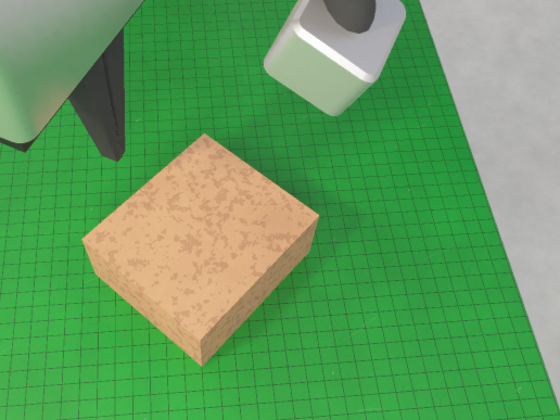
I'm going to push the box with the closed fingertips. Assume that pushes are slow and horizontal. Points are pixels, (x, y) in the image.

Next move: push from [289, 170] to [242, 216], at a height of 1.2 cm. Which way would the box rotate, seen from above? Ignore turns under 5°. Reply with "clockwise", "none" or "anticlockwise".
none
